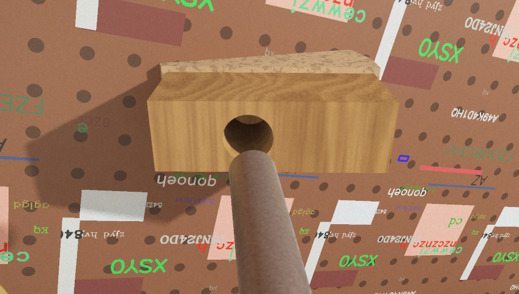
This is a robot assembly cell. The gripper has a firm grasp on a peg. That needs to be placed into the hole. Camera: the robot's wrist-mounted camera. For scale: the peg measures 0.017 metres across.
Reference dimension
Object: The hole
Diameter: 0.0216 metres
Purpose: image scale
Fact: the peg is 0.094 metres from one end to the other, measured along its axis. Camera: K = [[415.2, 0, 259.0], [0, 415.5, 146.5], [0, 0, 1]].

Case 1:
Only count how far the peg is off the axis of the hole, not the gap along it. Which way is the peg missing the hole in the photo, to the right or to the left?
It's missing it to the right.

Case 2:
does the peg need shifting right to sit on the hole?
no

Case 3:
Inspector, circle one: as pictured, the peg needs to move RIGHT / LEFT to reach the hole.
Left

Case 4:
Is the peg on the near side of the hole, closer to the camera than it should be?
Yes

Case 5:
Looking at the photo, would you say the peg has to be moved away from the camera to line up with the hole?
Yes

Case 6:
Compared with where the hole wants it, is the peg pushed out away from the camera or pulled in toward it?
Pulled in

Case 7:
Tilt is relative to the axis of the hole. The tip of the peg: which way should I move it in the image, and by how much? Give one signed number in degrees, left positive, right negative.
-6°

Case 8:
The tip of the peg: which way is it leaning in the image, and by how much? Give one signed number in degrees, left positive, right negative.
6°
